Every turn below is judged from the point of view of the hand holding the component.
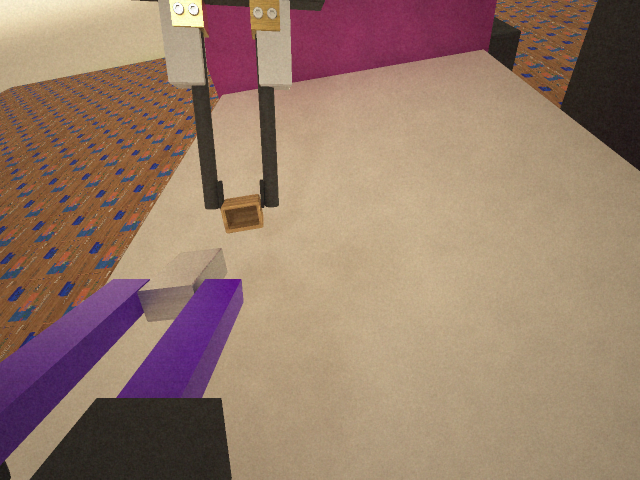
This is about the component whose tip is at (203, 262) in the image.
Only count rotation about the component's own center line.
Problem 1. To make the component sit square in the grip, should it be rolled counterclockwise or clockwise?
Clockwise
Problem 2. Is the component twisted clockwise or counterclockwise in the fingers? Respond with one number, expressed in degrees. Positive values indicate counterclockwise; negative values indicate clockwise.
+7
